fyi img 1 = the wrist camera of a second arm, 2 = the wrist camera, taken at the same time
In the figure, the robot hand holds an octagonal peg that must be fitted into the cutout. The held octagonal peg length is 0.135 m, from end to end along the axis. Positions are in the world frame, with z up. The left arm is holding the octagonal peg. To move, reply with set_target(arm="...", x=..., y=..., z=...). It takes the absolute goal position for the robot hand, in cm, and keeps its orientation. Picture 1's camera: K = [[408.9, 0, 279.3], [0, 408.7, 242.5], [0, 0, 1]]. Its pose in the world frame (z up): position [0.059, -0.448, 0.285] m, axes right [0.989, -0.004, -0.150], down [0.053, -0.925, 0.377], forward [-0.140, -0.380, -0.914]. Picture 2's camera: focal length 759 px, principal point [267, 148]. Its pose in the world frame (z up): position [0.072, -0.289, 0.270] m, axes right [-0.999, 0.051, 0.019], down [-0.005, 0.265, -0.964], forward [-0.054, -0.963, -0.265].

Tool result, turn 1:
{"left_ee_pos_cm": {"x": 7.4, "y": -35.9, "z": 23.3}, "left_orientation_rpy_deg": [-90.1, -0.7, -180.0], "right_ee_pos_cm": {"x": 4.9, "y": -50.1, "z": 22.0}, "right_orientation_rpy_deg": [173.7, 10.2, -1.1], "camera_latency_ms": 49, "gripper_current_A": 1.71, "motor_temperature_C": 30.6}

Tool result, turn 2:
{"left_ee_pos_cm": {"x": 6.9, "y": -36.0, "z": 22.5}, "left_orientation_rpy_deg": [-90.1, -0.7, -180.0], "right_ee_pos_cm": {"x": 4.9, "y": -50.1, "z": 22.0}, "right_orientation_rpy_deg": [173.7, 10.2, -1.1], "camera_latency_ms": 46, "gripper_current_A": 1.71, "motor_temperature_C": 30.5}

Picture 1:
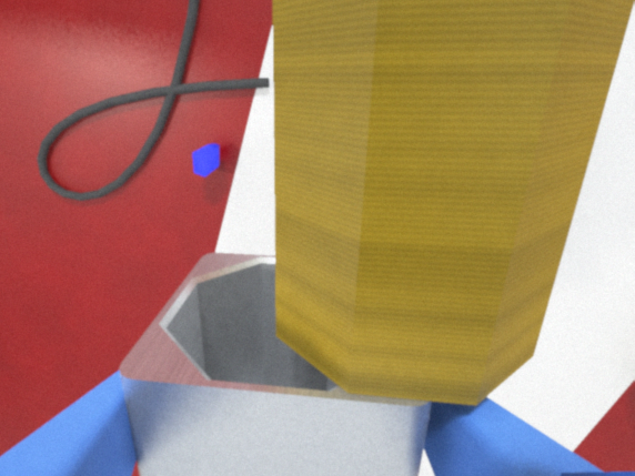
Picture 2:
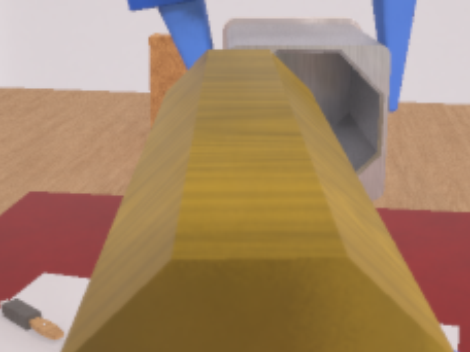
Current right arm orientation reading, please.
[173.7, 10.2, -1.1]
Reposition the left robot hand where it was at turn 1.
set_target(arm="left", x=7.4, y=-35.9, z=23.3)
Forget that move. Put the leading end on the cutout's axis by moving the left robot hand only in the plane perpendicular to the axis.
set_target(arm="left", x=5.0, y=-36.0, z=22.4)
